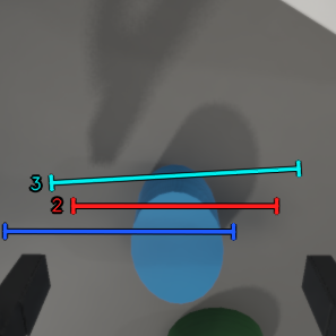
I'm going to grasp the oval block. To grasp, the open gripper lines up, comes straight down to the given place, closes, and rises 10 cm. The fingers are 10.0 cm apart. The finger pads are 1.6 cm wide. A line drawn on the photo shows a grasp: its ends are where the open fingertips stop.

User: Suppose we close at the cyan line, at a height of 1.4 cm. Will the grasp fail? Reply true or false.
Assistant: true
